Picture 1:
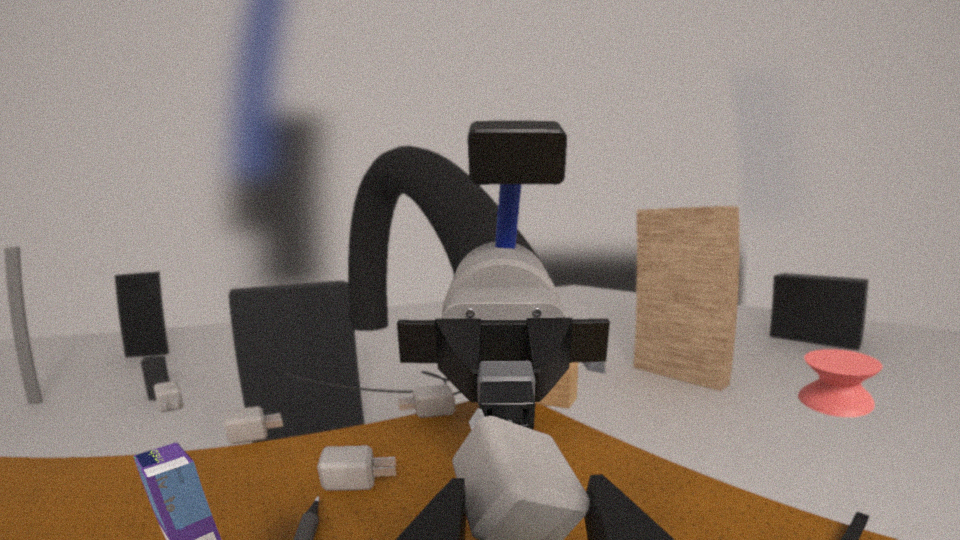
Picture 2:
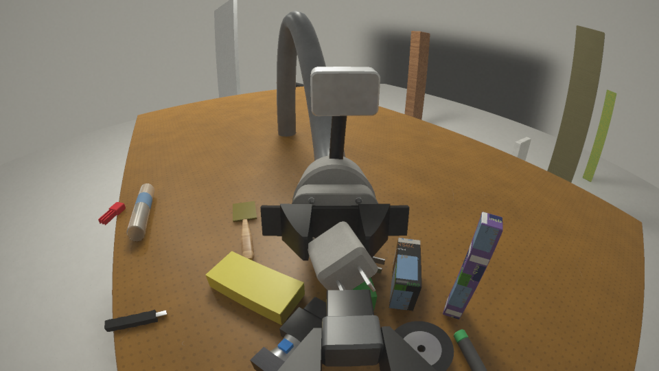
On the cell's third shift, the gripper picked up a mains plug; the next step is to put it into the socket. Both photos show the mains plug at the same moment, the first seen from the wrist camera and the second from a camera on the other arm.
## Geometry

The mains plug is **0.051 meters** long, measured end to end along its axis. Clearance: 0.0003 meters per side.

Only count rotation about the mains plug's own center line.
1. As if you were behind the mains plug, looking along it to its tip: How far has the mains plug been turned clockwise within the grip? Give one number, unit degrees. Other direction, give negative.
32
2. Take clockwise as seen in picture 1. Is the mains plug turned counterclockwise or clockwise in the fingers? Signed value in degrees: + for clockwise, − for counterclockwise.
32
